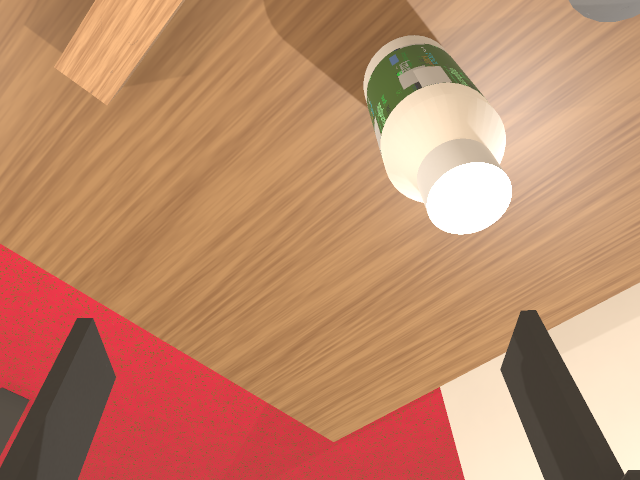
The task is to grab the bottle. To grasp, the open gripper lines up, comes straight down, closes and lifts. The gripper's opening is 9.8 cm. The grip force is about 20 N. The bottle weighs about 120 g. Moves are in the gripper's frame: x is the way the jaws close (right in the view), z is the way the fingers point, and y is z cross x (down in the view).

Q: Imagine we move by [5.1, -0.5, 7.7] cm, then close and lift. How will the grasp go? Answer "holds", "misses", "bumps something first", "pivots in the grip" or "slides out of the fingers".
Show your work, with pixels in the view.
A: Open fingertips: [314, 172] and [579, 170]
Their height above the table: 9.4 cm
Way in: clear.
The fingers overlap it by 2.1 cm from their tips.
Width at the pads: 3.0 cm
Once gripped, the pads press on it about 30° from head-on.
Weight: about 120 g
Center of mass: [428, 120], 0.1 cm horizontally from the middle of where it's gripped
The pads can hold that.
Answer: holds
